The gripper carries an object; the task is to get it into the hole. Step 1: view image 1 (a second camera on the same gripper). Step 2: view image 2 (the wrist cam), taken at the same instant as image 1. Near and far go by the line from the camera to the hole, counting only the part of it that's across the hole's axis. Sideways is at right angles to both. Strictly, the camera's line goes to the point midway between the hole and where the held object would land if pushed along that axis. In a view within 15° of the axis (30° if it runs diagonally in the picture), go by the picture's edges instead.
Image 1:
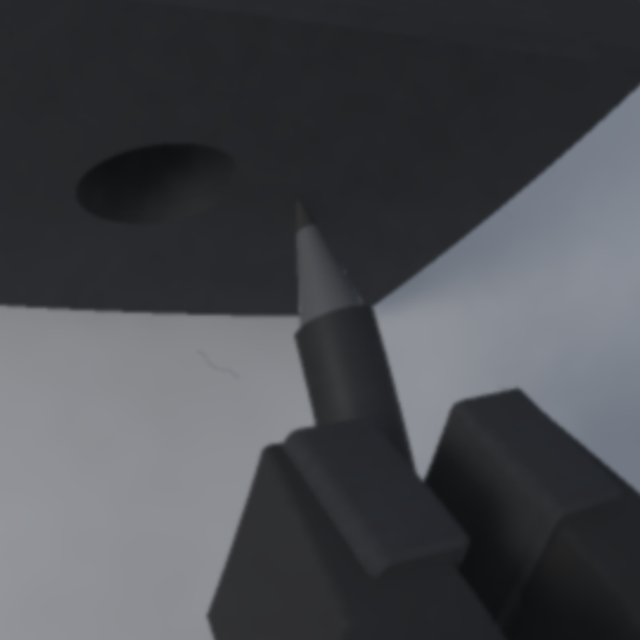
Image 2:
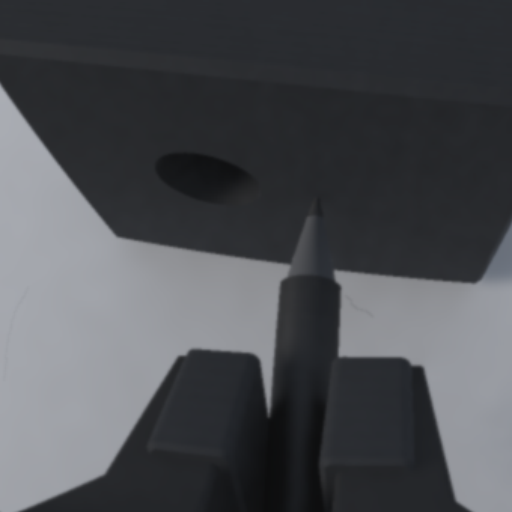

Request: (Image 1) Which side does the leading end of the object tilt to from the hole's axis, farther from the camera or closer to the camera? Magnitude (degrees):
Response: Farther, 1°

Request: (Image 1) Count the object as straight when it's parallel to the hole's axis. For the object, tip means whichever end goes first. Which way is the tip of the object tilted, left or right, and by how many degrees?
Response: Left, 6 degrees

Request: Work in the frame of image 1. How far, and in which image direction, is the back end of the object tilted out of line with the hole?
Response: 6° to the right

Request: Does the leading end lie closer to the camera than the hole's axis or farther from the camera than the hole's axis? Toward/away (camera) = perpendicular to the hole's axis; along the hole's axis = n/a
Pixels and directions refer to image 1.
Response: Farther

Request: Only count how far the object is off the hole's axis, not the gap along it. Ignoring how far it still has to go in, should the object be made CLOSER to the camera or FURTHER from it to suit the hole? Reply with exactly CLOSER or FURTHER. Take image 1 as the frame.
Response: CLOSER
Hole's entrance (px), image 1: [158, 186]
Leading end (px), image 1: [298, 202]
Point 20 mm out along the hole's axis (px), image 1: [179, 409]
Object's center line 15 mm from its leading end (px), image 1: [341, 351]
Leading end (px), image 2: [317, 198]
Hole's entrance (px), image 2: [207, 180]
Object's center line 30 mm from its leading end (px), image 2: [302, 428]
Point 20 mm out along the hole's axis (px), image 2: [173, 324]
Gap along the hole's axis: 0.2 mm
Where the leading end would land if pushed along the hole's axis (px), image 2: [317, 197]
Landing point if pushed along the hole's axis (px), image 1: [298, 200]
